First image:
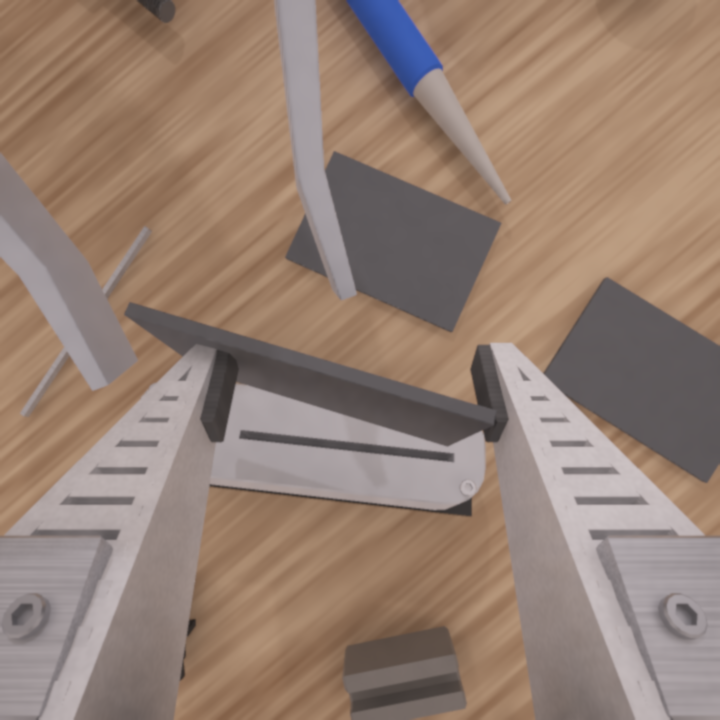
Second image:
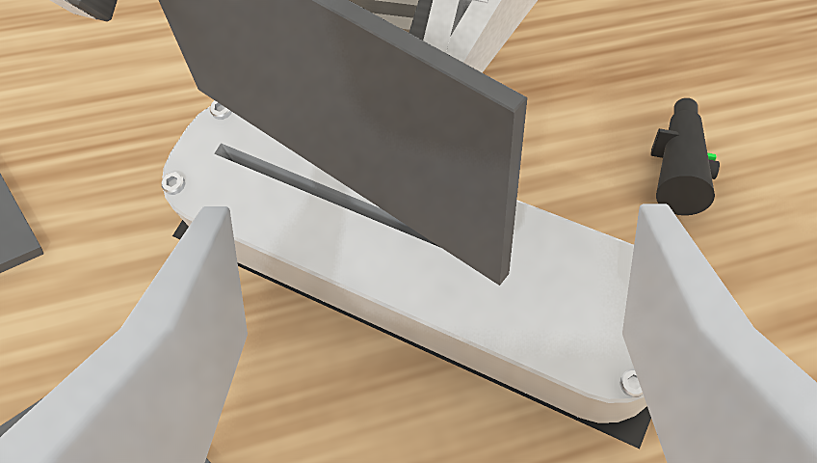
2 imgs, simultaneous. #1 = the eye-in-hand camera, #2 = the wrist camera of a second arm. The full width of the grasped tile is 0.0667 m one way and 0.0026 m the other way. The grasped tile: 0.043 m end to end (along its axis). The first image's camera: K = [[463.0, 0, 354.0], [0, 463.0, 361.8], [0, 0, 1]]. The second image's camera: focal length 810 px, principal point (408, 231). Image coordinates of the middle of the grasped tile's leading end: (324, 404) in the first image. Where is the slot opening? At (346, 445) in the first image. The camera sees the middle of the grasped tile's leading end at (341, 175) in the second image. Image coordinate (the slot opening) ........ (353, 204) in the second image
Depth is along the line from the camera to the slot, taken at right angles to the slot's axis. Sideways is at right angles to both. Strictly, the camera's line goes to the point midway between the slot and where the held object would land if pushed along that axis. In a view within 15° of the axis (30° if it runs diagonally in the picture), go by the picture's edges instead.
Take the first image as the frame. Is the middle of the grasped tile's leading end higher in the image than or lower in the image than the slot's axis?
Higher
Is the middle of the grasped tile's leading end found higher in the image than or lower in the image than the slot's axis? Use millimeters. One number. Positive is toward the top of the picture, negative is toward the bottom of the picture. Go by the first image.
5.6
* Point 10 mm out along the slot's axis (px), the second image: (343, 182)
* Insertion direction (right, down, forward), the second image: [0.12, 0.39, 0.91]
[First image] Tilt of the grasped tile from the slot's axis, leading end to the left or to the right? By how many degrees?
Right, 1 degree
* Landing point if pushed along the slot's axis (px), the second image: (367, 235)
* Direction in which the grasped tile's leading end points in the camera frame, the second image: [0.06, 0.49, 0.87]
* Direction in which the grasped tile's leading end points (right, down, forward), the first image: [0.02, 0.26, 0.97]
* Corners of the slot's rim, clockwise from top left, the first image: (240, 429), (454, 453), (454, 462), (238, 438)
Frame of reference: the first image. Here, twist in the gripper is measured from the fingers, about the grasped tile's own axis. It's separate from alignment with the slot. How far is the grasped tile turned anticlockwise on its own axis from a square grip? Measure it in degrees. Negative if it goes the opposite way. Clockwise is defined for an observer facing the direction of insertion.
-17
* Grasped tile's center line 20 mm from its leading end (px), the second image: (323, 100)
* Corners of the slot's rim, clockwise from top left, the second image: (221, 143), (508, 260), (502, 273), (214, 153)
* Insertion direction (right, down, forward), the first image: [0.00, 0.37, 0.93]
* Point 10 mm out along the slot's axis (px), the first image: (345, 438)
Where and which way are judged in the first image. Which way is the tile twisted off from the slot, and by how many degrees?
Clockwise, 11°
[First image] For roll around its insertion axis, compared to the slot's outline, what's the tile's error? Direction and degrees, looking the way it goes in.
Clockwise 11°
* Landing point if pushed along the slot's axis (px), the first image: (329, 428)
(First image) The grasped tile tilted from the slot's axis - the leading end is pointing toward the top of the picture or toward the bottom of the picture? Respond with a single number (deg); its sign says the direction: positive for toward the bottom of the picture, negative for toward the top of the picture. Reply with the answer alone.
-7
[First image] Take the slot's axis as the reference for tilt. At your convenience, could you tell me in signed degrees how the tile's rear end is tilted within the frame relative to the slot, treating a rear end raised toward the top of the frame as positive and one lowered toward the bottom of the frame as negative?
-7°
